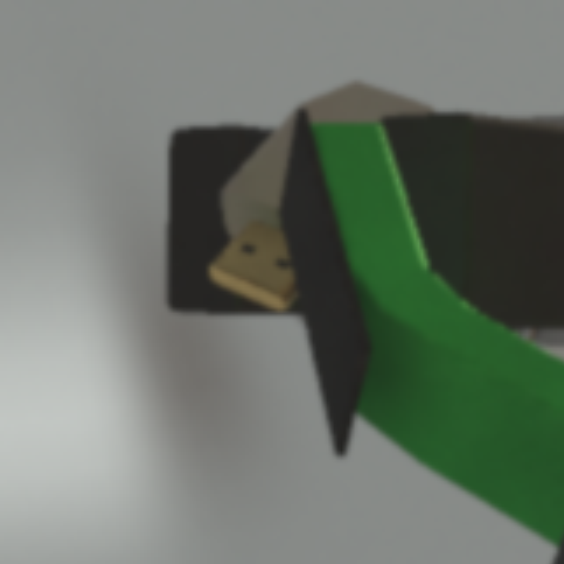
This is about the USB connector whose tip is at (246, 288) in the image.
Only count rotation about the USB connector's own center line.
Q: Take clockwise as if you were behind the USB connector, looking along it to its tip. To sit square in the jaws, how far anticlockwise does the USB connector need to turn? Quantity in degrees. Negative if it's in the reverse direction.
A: -25
